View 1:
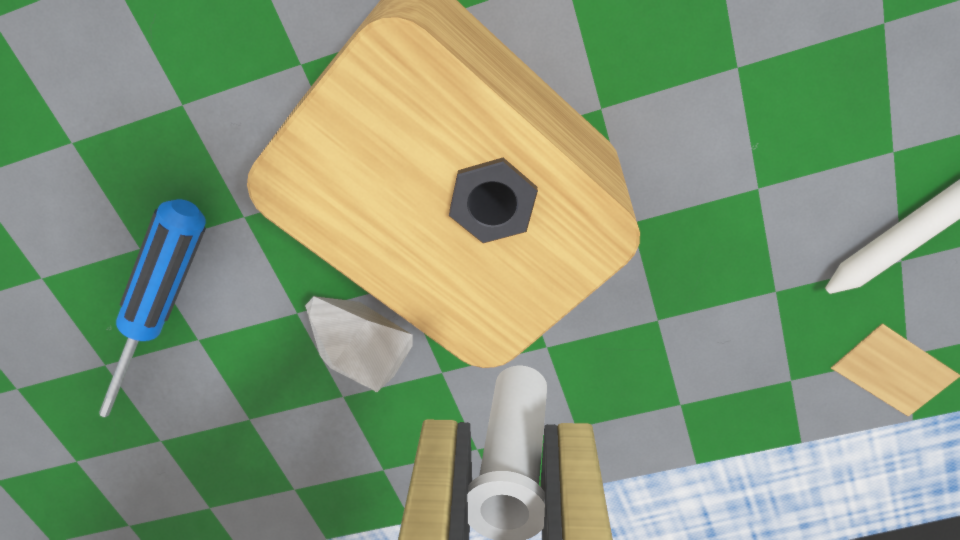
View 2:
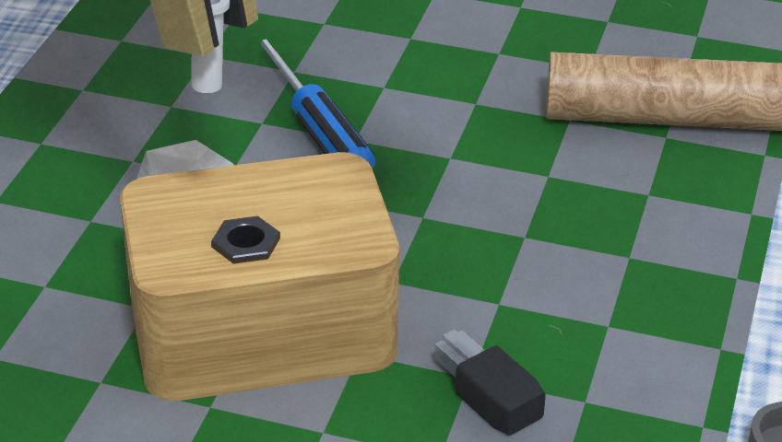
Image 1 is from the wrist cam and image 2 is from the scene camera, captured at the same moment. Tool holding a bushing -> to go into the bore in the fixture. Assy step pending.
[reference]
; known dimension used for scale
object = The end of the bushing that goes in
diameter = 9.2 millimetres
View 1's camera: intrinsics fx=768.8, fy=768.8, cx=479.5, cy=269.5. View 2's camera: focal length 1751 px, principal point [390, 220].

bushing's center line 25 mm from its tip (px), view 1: [507, 491]
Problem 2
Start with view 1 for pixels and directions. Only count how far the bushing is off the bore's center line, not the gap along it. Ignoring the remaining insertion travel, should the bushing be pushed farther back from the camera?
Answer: No.
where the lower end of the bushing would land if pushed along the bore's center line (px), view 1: [520, 228]
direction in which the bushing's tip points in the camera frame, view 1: [0.13, -0.50, 0.86]
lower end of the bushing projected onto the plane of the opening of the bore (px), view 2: [217, 239]
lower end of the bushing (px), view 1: [521, 386]
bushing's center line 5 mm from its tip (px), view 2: [206, 70]
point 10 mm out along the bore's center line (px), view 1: [491, 224]
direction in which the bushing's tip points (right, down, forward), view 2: [-0.08, 0.81, 0.58]
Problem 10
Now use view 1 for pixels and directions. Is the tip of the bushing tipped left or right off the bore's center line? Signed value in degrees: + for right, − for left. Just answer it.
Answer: 5
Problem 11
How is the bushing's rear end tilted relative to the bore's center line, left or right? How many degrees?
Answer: left, 5°
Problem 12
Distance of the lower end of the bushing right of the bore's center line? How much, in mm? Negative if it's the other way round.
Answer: 6.9
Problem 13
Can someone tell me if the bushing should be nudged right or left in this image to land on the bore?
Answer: It should be nudged left.
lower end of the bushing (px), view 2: [206, 85]
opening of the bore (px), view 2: [245, 235]
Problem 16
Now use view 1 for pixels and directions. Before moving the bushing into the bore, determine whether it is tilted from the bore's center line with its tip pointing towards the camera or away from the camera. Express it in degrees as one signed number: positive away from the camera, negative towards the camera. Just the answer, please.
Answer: 1
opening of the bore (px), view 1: [492, 204]
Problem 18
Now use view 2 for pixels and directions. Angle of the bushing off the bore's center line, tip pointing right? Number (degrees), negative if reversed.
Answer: -4
